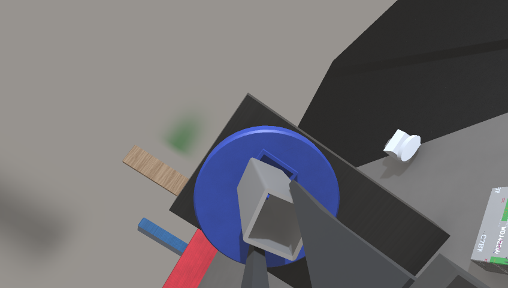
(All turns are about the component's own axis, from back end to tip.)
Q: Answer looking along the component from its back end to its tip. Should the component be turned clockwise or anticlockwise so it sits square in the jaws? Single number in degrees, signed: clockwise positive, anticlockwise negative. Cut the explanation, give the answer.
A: 10.1
